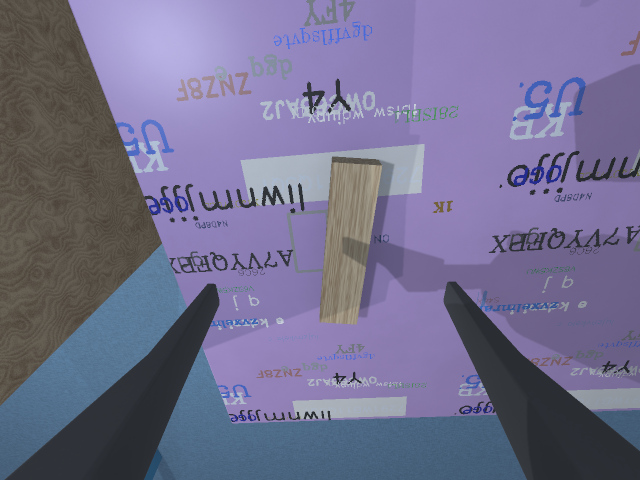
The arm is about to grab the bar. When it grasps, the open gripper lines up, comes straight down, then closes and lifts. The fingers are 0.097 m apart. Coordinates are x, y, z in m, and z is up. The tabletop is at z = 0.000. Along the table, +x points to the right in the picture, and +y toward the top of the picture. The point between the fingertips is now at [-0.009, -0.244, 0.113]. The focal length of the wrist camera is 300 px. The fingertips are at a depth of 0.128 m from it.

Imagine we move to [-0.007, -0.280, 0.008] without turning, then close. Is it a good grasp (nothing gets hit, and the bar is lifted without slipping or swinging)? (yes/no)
yes

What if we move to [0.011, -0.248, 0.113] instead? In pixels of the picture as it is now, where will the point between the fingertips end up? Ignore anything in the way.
[377, 299]

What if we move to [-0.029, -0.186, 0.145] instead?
[252, 183]

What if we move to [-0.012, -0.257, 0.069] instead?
[324, 261]

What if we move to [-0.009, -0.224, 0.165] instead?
[333, 360]

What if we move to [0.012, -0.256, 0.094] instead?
[371, 286]

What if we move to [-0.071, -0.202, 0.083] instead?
[193, 174]

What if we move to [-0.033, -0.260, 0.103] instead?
[280, 304]

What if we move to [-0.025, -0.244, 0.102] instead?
[295, 276]
